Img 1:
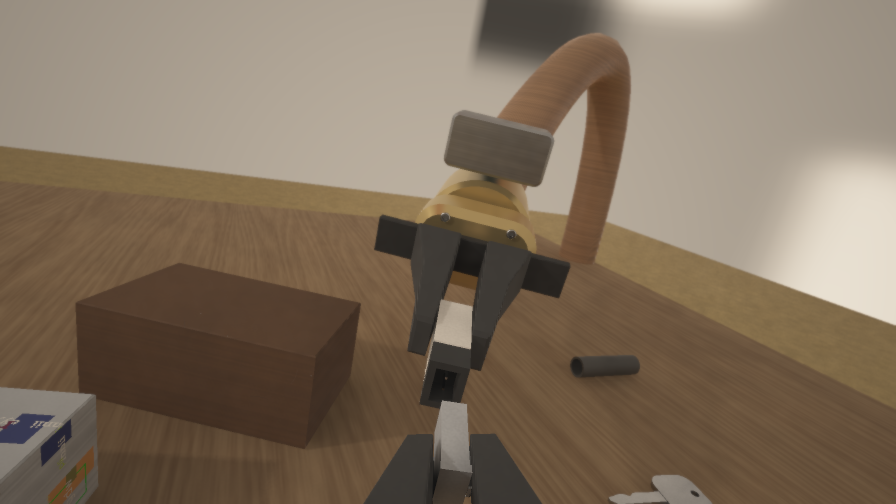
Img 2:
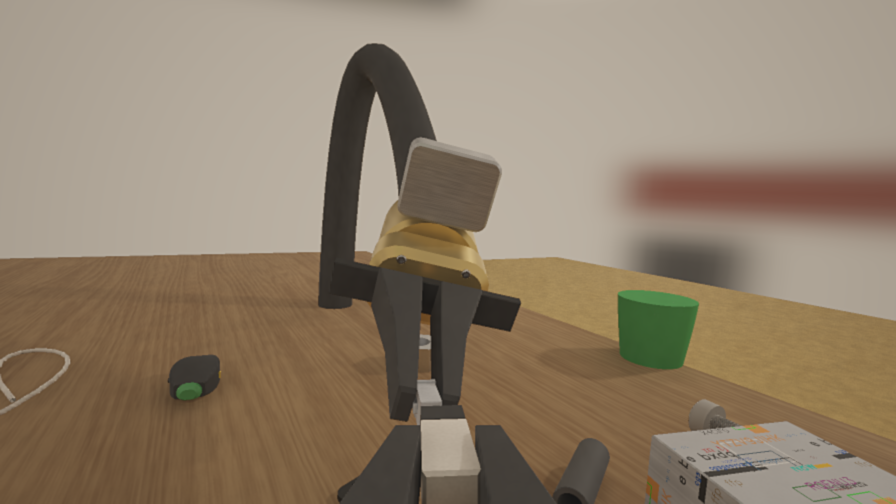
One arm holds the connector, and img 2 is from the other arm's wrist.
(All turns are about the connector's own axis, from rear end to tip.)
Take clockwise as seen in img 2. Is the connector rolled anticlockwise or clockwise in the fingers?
anticlockwise
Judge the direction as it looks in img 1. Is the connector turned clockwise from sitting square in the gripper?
yes
